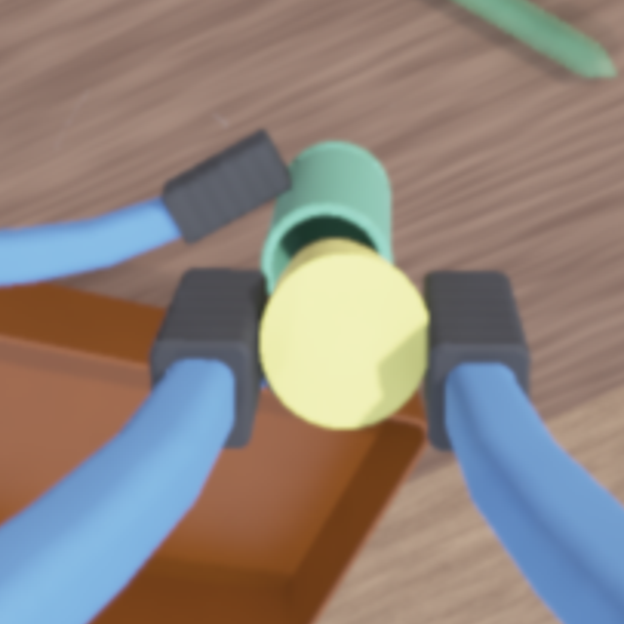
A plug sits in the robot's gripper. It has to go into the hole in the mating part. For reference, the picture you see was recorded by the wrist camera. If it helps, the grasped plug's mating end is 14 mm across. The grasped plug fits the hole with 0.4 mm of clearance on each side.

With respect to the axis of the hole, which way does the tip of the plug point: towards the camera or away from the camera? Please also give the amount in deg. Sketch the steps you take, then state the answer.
Tip at (334, 296)
20 mm back along its center line: (342, 328)
If it were straight, that would be at (326, 382)
The difference has a component of 52.0 px towards the camera
At about 10.22 px/mm, that's 52.0 / 10.22 = 5.1 mm
Its rear end leans asin(5.1 / 20) = 15° that way, so its tip points away from the camera
Final answer: Away, 15°
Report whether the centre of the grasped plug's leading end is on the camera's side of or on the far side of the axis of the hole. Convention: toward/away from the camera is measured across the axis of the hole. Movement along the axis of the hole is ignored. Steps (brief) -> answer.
Tip at (334, 296), hole at (326, 267)
Gap along the axis ≈ 28.6 mm
Pushed straight in, it lands at (342, 210)
Its miss has a component of 58.8 px towards the camera
Scale that way ≈ 7.23 px/mm
Offset = 58.8 / 7.23 = 8.1 mm
Final answer: Camera's side
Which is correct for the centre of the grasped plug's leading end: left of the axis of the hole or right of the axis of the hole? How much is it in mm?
Right, 1.4 mm
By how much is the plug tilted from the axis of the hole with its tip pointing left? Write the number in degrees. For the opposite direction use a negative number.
3
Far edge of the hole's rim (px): (320, 319)
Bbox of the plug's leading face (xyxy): [279, 240, 389, 352]
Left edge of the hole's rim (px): (271, 261)
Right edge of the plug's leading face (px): (389, 301)
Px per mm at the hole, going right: 7.5
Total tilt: 15°
